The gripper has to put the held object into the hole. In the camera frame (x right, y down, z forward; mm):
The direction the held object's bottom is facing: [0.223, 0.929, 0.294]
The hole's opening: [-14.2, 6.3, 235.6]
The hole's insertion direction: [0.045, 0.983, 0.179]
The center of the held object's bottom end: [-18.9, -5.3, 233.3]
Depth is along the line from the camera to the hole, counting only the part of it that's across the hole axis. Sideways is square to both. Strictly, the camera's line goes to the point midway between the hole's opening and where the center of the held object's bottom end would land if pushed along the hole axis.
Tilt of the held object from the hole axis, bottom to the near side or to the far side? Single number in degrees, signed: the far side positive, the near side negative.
+6
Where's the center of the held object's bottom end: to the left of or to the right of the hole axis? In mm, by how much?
4.2 mm left
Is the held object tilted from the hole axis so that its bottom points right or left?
Right
